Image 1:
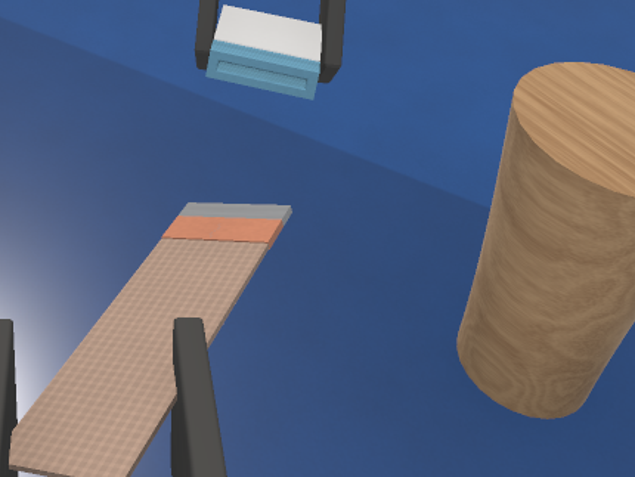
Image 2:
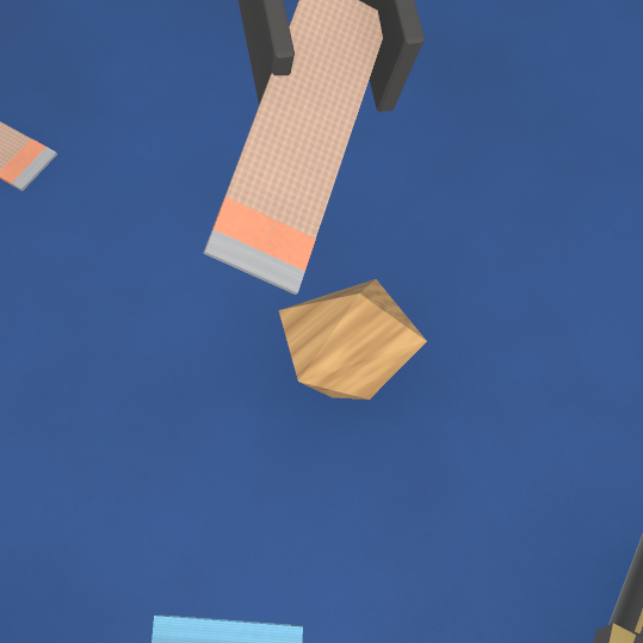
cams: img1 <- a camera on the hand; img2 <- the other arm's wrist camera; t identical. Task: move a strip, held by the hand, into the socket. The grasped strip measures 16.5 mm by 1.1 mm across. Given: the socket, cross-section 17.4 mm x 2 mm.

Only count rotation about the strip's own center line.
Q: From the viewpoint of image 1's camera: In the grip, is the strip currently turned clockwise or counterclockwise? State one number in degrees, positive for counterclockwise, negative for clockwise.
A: 15
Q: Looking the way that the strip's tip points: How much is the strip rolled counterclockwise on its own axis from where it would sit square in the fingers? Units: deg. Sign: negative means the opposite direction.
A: 15
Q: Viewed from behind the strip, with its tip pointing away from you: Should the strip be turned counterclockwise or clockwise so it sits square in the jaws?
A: clockwise
